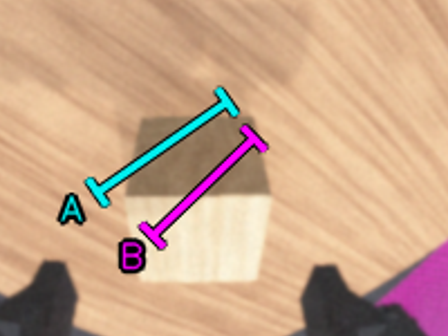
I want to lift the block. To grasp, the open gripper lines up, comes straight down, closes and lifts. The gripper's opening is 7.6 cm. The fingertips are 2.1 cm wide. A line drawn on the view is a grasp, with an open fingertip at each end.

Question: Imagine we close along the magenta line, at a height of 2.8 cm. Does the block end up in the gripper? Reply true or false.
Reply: false
